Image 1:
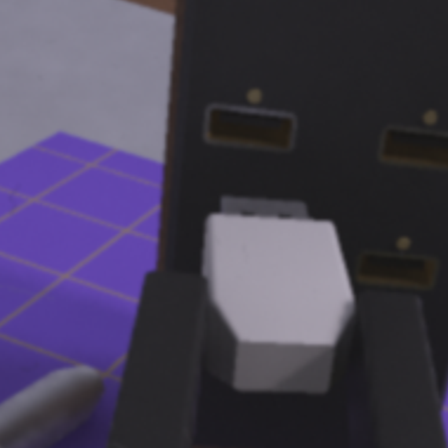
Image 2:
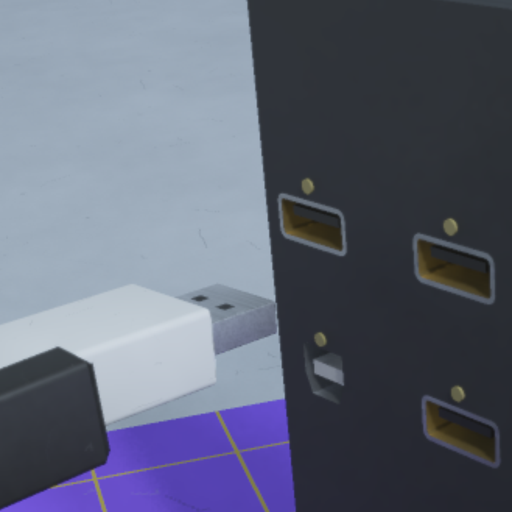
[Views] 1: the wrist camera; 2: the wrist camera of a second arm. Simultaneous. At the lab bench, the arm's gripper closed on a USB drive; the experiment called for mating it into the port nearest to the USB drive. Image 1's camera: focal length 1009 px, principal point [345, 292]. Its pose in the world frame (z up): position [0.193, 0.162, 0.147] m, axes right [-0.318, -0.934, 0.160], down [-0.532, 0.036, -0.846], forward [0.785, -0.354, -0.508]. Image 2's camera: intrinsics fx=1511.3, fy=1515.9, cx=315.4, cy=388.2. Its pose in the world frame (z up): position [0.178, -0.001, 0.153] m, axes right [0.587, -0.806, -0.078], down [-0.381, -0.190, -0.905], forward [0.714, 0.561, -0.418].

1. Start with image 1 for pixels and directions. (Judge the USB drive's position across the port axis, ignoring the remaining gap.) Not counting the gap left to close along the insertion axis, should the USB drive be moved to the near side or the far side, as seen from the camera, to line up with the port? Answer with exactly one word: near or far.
near

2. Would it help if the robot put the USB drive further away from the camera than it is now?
No

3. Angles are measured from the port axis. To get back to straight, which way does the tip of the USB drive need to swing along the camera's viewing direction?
Toward the camera

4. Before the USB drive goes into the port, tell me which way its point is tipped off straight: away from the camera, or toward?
Away

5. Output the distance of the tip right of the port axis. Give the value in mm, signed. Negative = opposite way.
+2

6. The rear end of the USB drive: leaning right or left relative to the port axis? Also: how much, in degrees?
Right, 3°
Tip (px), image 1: [262, 213]
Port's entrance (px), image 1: [250, 128]
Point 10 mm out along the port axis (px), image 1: [250, 155]
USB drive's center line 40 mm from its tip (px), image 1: [283, 364]
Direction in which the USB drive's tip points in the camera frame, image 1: [-0.13, -0.49, 0.86]
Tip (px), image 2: [247, 307]
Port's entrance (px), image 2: [311, 224]
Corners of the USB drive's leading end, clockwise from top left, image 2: [217, 282], [276, 300], [278, 333], [220, 314]
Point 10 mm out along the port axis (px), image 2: [254, 244]
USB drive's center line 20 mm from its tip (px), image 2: [123, 350]
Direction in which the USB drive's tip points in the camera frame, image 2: [0.74, -0.30, 0.60]
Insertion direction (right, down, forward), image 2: [0.76, -0.32, 0.56]
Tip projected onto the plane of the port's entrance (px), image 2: [327, 277]
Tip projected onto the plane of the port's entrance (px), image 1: [261, 172]

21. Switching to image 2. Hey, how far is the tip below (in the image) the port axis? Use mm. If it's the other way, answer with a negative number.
+8

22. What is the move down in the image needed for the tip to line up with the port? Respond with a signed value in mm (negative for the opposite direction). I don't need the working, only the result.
-8
